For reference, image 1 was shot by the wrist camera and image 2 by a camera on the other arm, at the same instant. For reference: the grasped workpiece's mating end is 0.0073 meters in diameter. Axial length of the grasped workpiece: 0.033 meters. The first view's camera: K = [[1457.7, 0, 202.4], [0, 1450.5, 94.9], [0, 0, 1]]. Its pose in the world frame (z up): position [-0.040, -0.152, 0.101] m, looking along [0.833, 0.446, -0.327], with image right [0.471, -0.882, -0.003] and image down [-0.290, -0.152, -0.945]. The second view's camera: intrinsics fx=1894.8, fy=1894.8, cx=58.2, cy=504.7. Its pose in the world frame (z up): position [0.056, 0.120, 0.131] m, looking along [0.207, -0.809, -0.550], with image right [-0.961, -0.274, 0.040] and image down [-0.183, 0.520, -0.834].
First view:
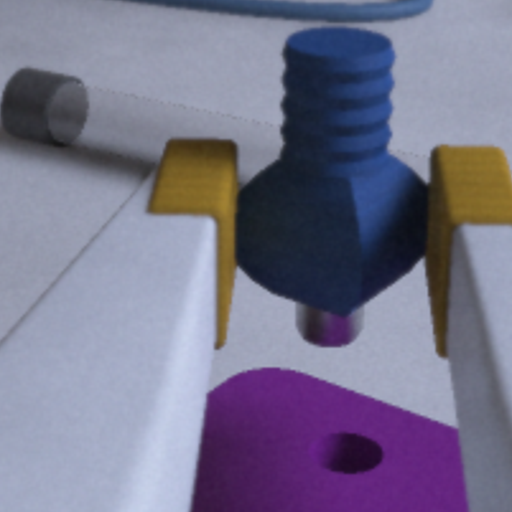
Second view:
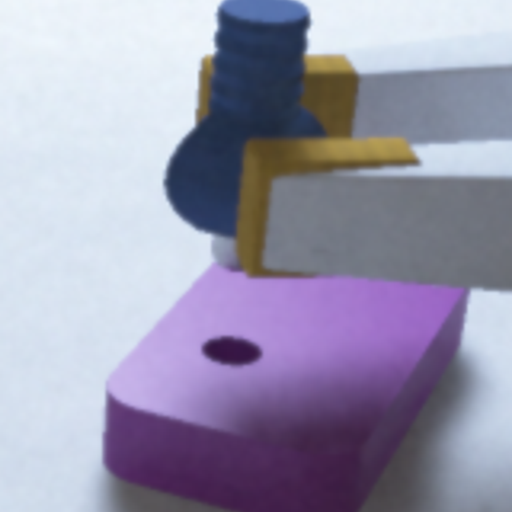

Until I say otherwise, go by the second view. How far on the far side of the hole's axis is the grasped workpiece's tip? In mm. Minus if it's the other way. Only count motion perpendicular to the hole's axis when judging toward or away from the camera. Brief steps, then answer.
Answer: The second view: bottom at (238, 261), hole at (231, 350)
The first view: bottom at (328, 333), hole at (346, 452)
Let g be the gap along the axis, d the offset away from the second view's camera, and s the offset to the right in the second view
s ≈ -0.3 mm
In the second view it looks 11.3 mm out along the axis: 0.88 g + 0.47 d = 11.3
In the first view it looks -2.3 mm across the axis (right is positive): 0.97 d - 0.22 s = -2.3
Solving: g = 14.1 mm, d = -2.4 mm
Answer: -2.4
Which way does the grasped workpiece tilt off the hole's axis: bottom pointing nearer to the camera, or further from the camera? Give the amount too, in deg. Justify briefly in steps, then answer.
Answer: Bottom at (238, 261)
30 mm back along its center line: (262, 31)
If it were straight, that would be at (262, 32)
The difference has a component of 0.5 px further from the camera
At about 2.84 px/mm, that's 0.5 / 2.84 = 0.2 mm
Its top leans asin(0.2 / 30) = 0° that way
Answer: 0°
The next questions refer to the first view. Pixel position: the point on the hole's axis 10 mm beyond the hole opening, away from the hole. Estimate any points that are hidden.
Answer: (349, 372)
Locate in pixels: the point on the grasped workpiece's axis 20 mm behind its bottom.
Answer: (334, 161)
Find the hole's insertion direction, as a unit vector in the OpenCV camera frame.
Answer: [0.00, 0.94, 0.33]
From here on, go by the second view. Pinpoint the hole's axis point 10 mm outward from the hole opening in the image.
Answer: (238, 282)
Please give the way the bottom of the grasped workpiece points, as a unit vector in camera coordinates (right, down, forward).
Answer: [-0.04, 0.84, 0.54]
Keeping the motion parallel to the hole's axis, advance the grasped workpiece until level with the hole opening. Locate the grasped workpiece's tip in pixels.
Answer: (228, 359)
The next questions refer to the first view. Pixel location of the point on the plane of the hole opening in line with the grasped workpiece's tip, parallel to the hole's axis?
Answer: (325, 447)
